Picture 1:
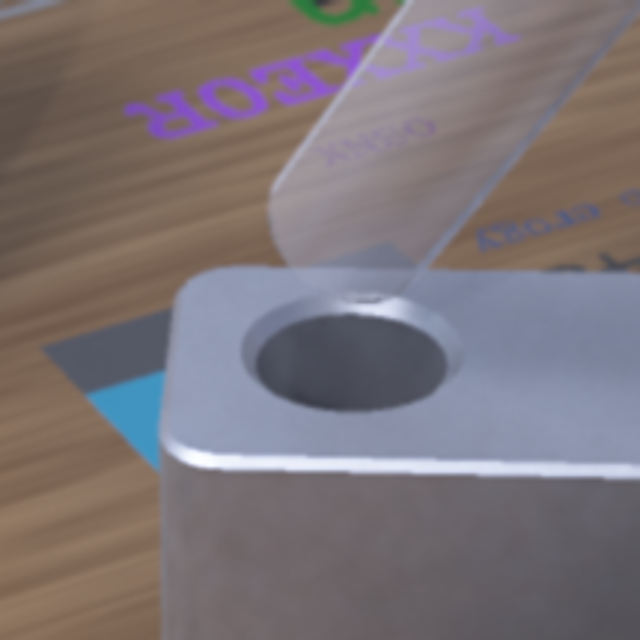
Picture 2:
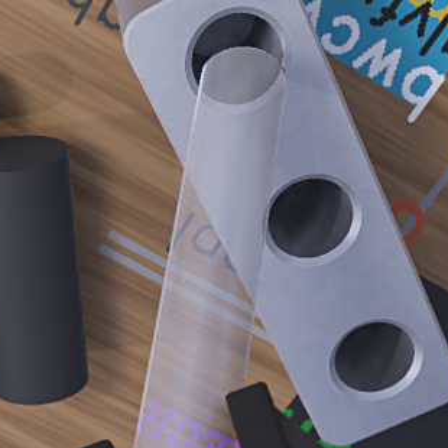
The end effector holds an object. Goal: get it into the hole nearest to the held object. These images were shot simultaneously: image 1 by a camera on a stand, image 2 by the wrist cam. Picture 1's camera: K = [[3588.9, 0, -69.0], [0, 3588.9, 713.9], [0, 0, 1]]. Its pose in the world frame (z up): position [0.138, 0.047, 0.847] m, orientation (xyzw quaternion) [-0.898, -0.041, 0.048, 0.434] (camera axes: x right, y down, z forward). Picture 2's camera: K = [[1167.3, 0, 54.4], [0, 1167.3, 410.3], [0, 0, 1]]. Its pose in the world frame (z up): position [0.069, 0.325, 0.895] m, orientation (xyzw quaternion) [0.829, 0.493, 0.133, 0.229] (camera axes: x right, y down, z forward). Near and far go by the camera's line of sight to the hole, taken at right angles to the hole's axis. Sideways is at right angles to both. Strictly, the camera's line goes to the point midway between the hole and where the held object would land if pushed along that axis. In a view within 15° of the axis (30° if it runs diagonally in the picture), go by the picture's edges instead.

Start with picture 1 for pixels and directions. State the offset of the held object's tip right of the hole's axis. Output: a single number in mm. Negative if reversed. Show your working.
Tip at (344, 232), hole at (351, 350)
Gap along the axis ≈ 12.5 mm
Pushed straight in, it lands at (341, 351)
Its miss has a component of 10.1 px left
Scale that way ≈ 10.98 px/mm
Offset = 10.1 / 10.98 = 0.9 mm
So: -0.9

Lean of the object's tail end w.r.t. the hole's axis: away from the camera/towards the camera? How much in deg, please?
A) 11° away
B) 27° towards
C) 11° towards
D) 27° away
B

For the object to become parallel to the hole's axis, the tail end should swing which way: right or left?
Left
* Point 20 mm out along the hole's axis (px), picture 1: (356, 158)
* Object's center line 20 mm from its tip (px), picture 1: (435, 116)
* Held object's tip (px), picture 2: (244, 74)
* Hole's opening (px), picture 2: (238, 61)
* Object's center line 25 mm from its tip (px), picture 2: (227, 184)
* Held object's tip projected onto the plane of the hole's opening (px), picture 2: (235, 57)

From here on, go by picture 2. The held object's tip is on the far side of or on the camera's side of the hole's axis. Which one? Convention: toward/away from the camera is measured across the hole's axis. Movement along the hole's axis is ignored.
Camera's side

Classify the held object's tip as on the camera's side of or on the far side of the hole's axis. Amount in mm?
0.9 mm to the camera's side

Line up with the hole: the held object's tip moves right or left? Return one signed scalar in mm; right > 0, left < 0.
+0.1
